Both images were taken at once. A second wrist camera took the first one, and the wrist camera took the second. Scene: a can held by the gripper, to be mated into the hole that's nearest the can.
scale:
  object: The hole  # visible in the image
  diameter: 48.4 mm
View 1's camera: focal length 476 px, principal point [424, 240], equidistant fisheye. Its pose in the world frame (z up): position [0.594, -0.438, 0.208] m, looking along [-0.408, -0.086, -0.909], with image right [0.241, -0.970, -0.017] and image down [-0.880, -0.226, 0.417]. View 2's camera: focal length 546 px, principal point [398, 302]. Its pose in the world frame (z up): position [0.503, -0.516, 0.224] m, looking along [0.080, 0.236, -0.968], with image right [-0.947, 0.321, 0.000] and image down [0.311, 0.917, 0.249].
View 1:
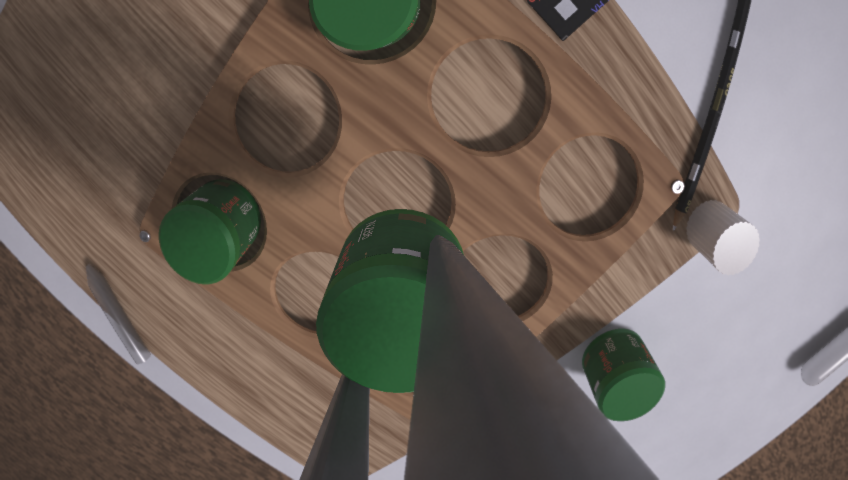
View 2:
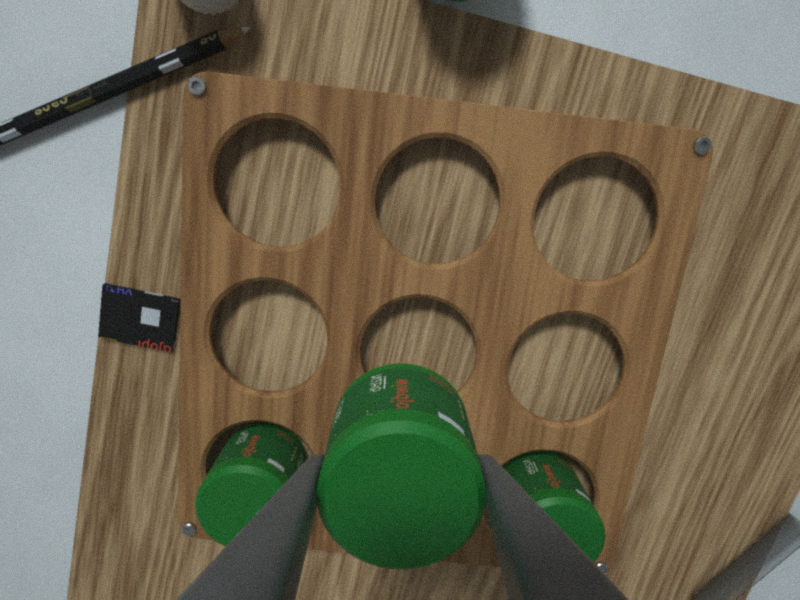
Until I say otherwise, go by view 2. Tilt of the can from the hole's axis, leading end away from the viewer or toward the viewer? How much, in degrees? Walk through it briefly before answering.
If it were straight, the can would be seen about 27° from end-on
It's seen about 27° from end-on
Its back end leans 27 - 27 = 0°
Final answer: 0°
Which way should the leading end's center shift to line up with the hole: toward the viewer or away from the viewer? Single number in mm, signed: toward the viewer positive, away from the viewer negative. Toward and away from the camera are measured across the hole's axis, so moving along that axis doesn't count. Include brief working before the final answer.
View 2: leading end at [400, 422], hole at [418, 355]
View 1: leading end at [402, 264], hole at [396, 205]
Let g be the gap along the axis, d the offset away from view 2's camera, and s the offset to the right in view 2
s ≈ -7.3 mm
In view 2 it looks 19.0 mm out along the axis: 0.34 g + 0.94 d + 0.04 s = 19.0
In view 1 it looks 17.7 mm out along the axis: 0.36 g - 0.28 d + 0.89 s = 17.7
Solving: g = 64.9 mm, d = -3.0 mm
Final answer: -3.0
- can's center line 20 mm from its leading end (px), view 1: [398, 298]
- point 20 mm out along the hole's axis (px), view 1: [393, 222]
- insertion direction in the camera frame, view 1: [0.02, -0.42, 0.91]
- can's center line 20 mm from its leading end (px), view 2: [401, 458]
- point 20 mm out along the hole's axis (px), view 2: [420, 373]
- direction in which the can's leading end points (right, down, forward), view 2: [0.00, -0.25, 0.97]
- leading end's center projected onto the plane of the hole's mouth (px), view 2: [400, 348]
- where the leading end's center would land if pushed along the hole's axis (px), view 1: [411, 195]
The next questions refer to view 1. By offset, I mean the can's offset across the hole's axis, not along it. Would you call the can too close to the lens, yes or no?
Yes
